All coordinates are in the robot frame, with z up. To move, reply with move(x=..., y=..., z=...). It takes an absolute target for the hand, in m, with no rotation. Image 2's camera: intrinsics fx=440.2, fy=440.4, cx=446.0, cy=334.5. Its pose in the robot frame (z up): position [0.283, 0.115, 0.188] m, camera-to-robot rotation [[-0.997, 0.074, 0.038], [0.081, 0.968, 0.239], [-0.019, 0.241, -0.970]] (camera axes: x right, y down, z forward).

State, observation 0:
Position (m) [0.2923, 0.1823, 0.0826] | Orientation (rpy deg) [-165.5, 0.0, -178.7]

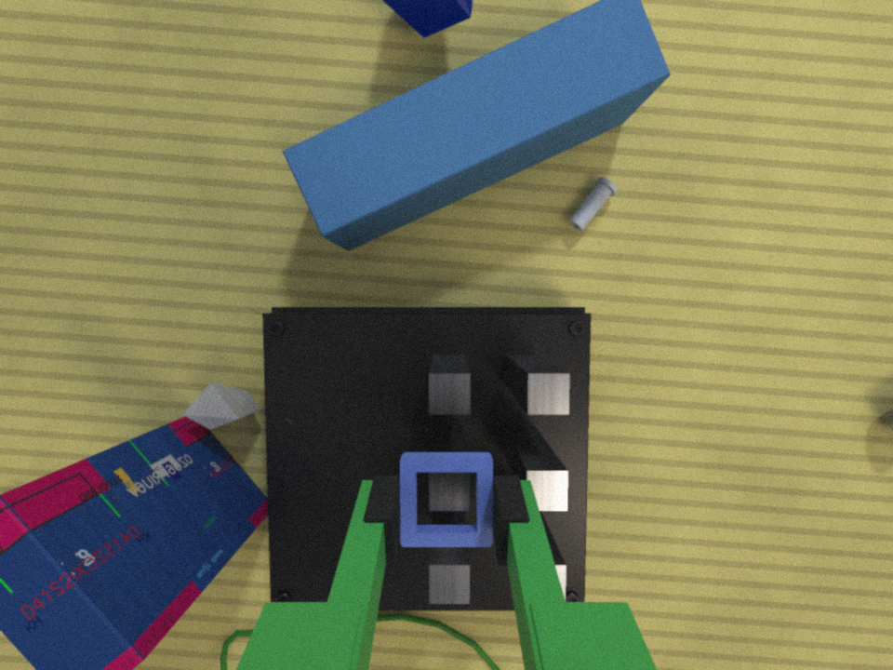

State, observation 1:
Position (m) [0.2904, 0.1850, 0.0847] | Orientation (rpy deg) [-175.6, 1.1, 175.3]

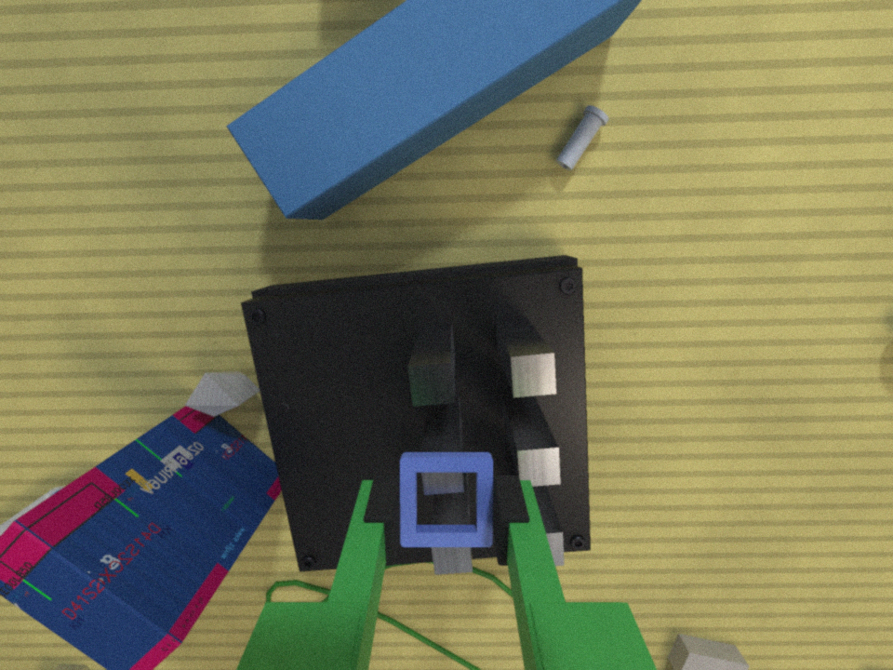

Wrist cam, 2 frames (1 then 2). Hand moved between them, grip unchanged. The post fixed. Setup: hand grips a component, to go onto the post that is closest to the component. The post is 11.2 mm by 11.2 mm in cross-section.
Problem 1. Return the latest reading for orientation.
[-175.6, 1.1, 175.3]
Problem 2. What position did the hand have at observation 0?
[0.2923, 0.1823, 0.0826]
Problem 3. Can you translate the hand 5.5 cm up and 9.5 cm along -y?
move(x=0.2904, y=0.0900, z=0.1397)
